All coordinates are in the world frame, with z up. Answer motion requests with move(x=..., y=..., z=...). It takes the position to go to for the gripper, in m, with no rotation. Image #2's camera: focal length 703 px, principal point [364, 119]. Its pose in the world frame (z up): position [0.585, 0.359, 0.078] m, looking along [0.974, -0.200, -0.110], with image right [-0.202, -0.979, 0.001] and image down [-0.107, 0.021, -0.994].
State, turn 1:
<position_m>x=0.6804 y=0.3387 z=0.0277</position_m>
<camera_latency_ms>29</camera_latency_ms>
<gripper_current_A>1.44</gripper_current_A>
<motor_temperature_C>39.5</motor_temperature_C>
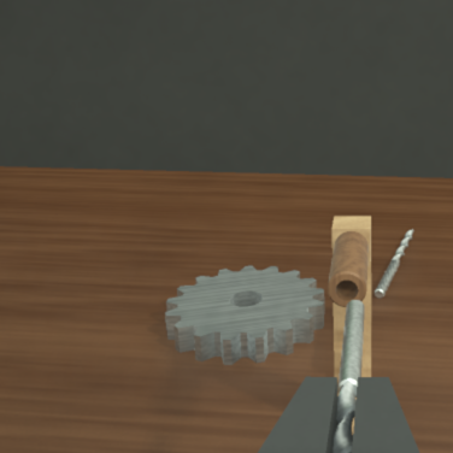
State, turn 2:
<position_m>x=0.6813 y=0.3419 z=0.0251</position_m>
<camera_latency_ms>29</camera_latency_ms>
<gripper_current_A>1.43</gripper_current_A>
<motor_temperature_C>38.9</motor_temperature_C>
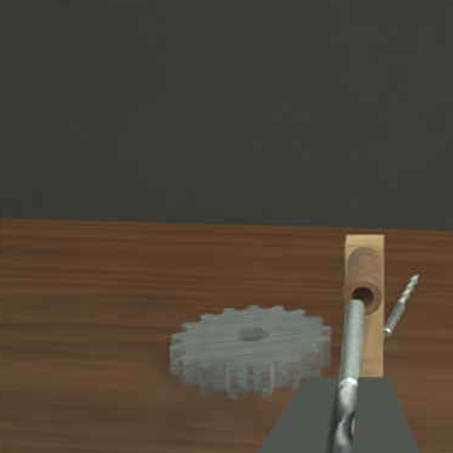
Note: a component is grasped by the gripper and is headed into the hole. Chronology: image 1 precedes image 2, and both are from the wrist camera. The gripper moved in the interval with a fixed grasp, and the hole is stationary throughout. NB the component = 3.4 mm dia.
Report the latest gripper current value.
1.43 A
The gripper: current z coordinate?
0.0251 m
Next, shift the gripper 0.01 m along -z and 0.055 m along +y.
move(x=0.6813, y=0.3969, z=0.0151)
